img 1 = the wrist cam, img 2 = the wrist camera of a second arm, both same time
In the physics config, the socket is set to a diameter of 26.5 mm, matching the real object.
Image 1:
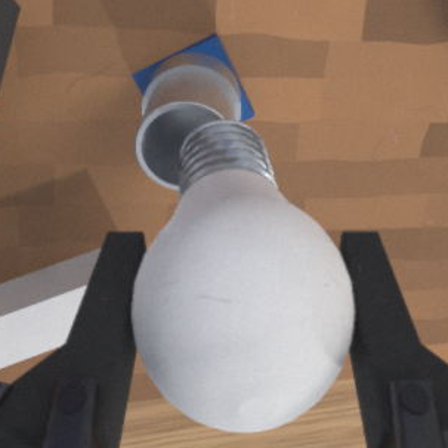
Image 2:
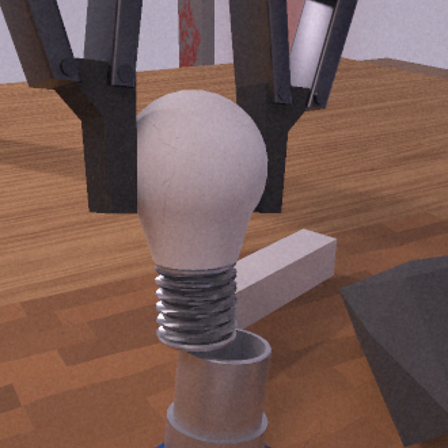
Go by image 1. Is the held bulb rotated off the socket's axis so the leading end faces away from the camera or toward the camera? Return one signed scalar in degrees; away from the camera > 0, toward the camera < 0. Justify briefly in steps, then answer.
If it were straight, the held bulb would be seen about 29° from end-on
It's seen about 33° from end-on
Its tail end leans 33 - 29 = 4° away from the camera, so its leading end points toward the camera
=> -4

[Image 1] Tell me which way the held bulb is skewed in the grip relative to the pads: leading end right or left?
Left

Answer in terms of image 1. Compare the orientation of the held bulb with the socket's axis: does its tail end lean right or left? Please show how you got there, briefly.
Leading end at [222, 155]
50 mm back along its center line: [240, 287]
If it were straight, that would be at [220, 274]
The difference has a component of 21.9 px right
At about 4.87 px/mm, that's 21.9 / 4.87 = 4.5 mm
Its tail end leans asin(4.5 / 50) = 5° that way, so its leading end points left
=> Right
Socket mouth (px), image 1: [185, 148]
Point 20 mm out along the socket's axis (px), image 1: [179, 184]
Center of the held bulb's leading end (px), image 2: [197, 337]
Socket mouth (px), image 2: [225, 343]
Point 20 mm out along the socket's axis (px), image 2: [232, 285]
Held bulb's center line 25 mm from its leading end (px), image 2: [195, 261]
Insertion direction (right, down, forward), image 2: [-0.11, 0.95, 0.31]
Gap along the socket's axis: 3.5 mm
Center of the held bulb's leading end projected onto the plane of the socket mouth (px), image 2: [196, 347]
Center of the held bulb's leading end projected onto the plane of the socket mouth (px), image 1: [222, 149]
